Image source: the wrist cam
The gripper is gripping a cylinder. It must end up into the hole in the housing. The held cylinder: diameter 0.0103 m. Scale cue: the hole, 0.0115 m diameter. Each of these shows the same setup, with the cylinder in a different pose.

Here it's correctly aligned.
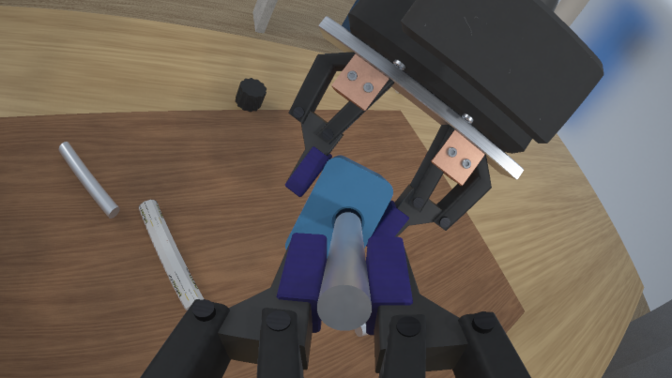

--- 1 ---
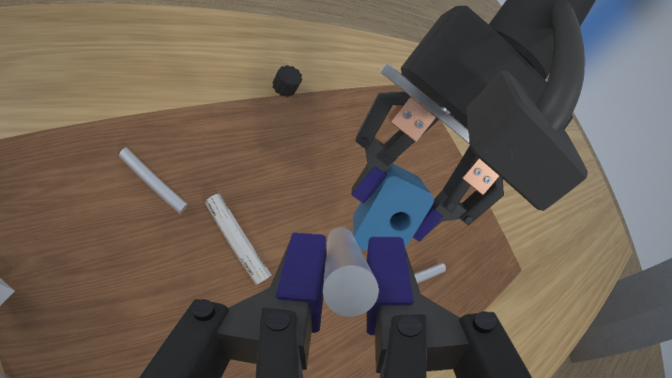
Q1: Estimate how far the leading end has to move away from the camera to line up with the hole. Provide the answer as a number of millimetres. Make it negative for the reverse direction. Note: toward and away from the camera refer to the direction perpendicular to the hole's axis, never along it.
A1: 19.3

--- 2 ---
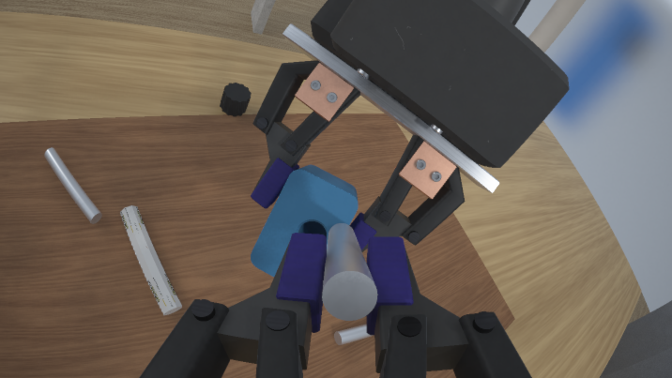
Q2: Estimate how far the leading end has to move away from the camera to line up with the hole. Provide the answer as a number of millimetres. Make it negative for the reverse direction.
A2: 3.4

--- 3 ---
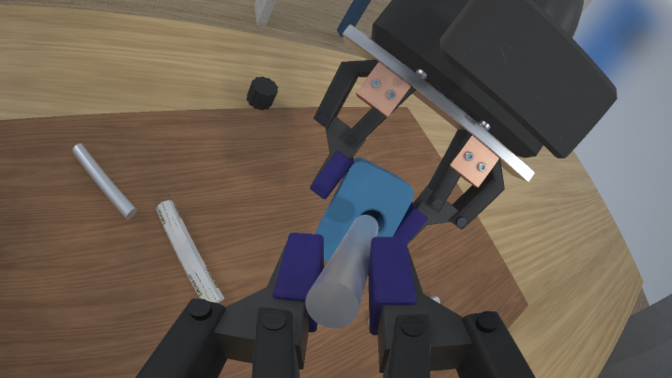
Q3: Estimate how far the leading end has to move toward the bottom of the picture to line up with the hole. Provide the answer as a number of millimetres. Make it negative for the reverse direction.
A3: 1.3

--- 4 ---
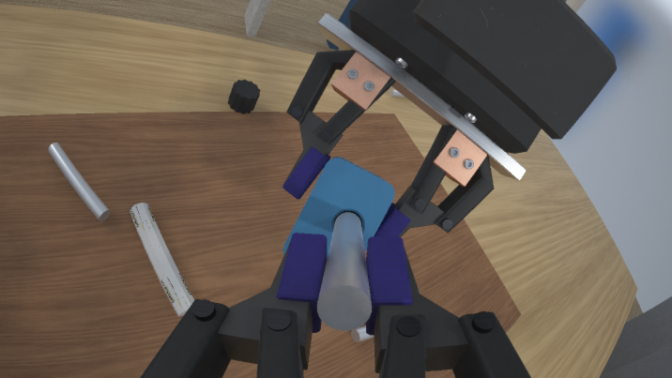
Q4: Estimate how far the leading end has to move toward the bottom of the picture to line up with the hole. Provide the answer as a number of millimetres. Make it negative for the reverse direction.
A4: 0.1
